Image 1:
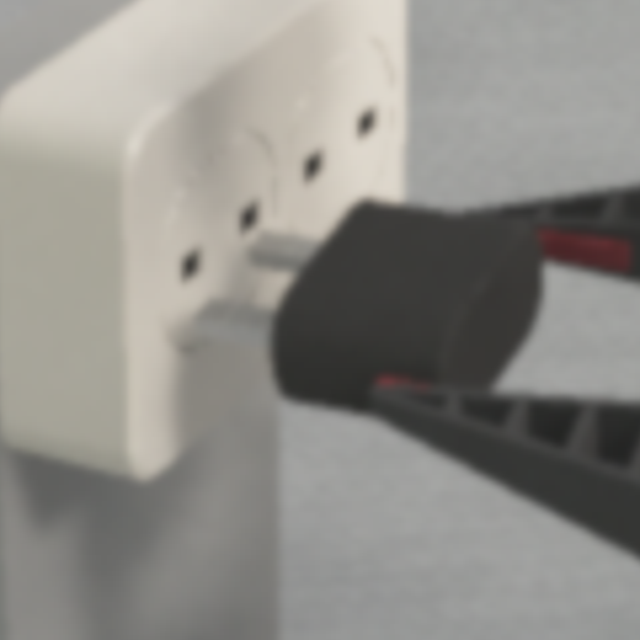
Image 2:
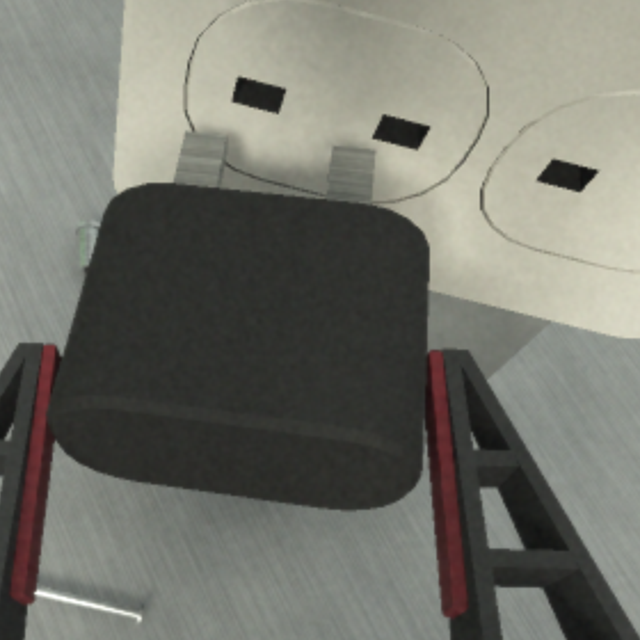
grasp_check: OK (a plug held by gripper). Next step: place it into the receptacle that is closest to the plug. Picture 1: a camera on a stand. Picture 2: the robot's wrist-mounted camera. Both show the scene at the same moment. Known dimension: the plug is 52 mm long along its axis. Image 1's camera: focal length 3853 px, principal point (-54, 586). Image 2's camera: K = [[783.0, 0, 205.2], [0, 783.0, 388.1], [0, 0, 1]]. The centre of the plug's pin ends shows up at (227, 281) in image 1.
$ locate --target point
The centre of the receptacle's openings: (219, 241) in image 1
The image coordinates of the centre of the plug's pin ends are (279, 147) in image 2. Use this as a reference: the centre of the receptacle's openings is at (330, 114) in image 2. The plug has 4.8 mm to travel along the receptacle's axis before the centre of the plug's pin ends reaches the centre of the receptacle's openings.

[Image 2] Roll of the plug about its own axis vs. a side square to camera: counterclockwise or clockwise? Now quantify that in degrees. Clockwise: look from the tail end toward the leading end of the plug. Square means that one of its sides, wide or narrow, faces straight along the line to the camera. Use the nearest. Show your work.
Across its leading end, its midline runs from (186, 138) to (373, 157)
Square to the camera, that would run from (186, 134) to (372, 161)
So it's rolled about 3° counterclockwise
Answer: 3 deg counterclockwise
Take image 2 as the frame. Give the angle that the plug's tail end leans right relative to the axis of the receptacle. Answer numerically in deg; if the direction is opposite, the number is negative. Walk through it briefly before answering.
Leading end at (279, 147)
50 mm back along its center line: (231, 448)
If it were straight, that would be at (219, 451)
The difference has a component of 10.7 px right
At about 8.22 px/mm, that's 10.7 / 8.22 = 1.3 mm
Its tail end leans asin(1.3 / 50) = 1° that way, so its leading end points left
Answer: 1
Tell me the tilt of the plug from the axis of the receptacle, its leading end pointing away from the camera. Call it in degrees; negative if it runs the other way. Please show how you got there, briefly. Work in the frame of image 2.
If it were straight, the plug would be seen about 46° from end-on
It's seen about 45° from end-on
Its tail end leans 46 - 45 = 1° toward the camera, so its leading end points away from the camera
Answer: 1
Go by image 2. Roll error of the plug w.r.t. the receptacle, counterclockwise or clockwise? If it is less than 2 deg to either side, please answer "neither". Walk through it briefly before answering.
Across its leading end, its midline runs from (186, 138) to (373, 157)
Matched to the receptacle, that would run from (187, 125) to (369, 169)
So it's rolled about 10° counterclockwise
Answer: Counterclockwise
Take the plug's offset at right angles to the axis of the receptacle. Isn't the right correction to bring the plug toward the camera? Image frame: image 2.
Yes
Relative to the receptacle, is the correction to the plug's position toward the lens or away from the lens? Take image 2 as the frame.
Toward the lens
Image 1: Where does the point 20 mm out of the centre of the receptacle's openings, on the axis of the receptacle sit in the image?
(319, 262)
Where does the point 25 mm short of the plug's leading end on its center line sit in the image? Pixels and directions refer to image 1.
(354, 303)
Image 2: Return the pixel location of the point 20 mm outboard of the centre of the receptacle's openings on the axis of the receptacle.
(313, 219)
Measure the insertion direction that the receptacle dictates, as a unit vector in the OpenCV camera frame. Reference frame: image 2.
[0.19, -0.88, 0.44]
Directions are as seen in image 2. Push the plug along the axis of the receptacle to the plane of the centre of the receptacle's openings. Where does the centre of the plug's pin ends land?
(283, 124)
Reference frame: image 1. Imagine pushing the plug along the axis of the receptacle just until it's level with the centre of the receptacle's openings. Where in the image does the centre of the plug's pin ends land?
(204, 276)
